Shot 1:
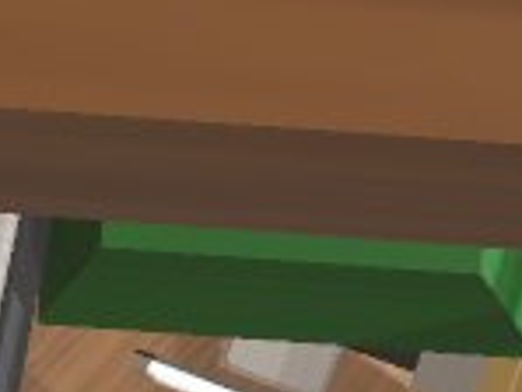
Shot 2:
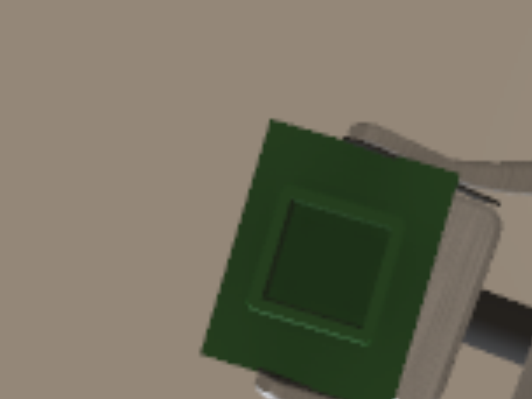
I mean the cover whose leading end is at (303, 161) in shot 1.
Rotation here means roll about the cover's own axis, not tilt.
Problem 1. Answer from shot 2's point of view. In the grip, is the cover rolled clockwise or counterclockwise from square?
Counterclockwise

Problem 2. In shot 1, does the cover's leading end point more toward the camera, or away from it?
Away
